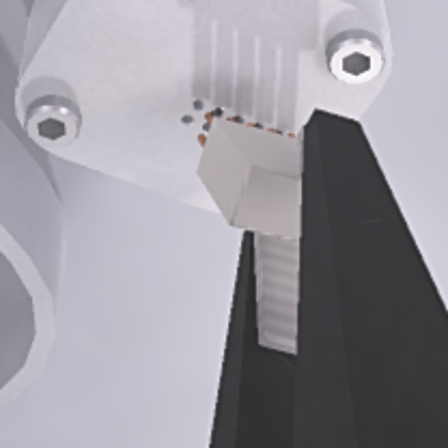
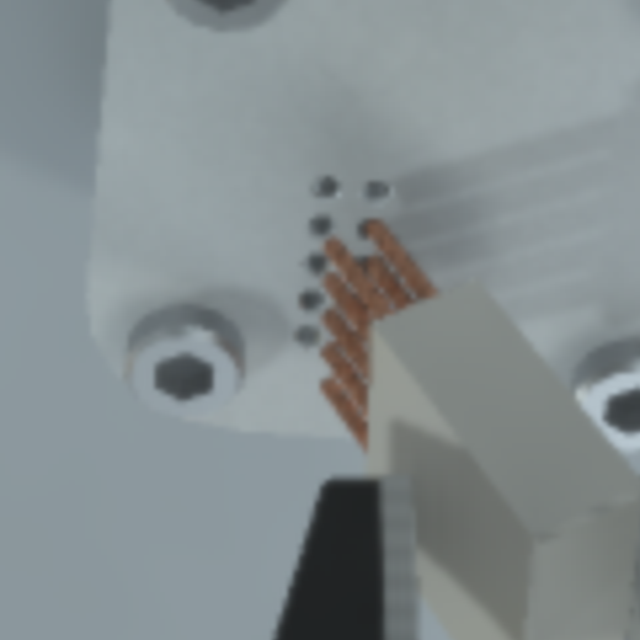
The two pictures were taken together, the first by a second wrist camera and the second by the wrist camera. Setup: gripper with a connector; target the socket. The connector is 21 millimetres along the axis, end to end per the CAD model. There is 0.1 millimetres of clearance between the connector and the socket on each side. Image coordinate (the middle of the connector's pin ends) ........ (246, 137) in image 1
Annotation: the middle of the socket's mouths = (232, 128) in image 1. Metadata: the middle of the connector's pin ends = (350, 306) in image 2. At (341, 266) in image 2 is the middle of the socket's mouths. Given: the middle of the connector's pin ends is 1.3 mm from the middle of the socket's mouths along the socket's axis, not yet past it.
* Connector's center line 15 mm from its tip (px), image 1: (285, 187)
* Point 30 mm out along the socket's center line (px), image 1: (238, 370)
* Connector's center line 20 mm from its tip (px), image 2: (566, 592)
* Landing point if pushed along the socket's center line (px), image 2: (350, 288)
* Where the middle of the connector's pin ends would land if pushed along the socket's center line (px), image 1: (246, 128)
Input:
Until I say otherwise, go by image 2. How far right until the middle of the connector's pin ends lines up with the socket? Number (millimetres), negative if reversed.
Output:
-0.4
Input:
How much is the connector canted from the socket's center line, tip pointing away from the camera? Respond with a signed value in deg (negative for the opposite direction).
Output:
-4.2
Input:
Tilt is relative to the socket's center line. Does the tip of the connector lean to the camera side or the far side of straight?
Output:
It leans to the camera side, by 4.2°.
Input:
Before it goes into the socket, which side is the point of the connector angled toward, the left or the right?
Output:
It's angled toward the left.
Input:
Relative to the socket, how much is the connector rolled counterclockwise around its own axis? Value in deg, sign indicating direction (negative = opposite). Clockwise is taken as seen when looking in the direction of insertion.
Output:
+5.8
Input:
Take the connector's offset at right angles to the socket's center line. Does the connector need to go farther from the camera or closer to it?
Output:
Closer to the camera, by 1.5 mm.
